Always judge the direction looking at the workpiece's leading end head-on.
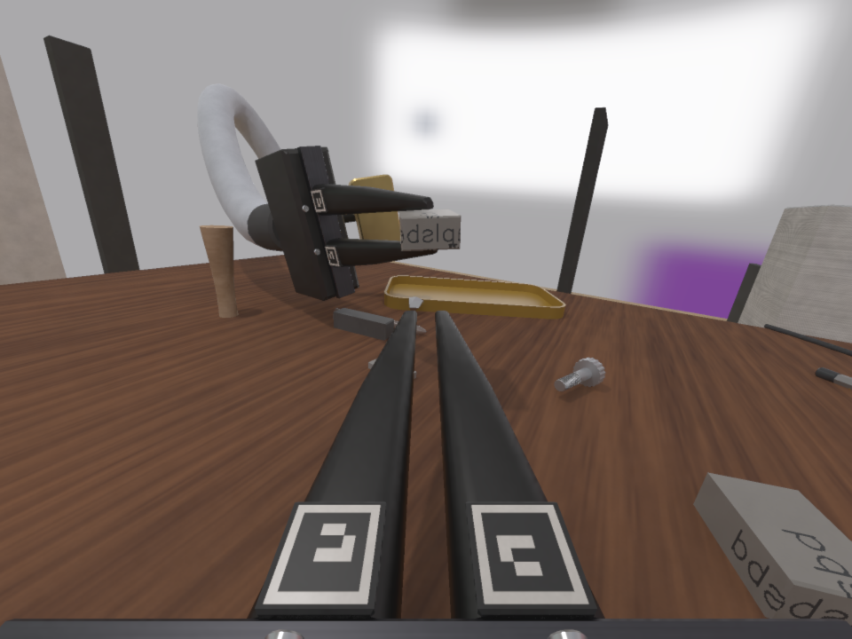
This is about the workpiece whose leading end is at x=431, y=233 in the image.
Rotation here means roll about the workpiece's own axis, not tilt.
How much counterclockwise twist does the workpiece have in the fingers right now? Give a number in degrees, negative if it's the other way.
-6.9
